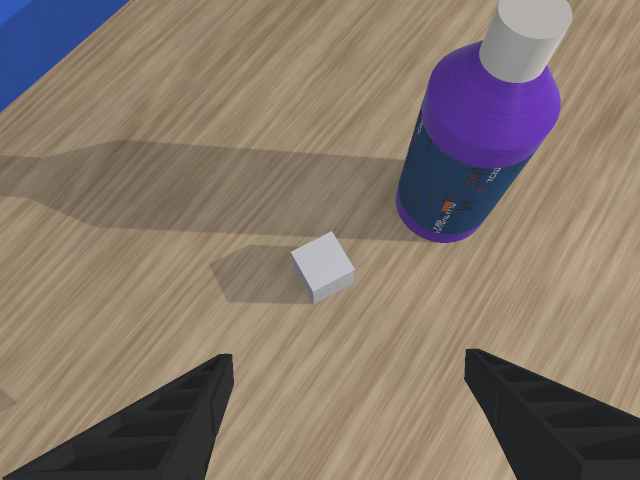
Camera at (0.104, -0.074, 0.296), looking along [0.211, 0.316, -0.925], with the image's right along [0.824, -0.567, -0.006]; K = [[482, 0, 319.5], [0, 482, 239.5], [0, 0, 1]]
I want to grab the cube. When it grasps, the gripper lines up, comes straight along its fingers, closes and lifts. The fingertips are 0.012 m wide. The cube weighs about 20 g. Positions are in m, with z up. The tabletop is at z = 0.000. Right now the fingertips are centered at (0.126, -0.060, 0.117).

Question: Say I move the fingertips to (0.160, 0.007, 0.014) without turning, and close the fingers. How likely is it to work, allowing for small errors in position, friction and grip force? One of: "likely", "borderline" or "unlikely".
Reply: likely
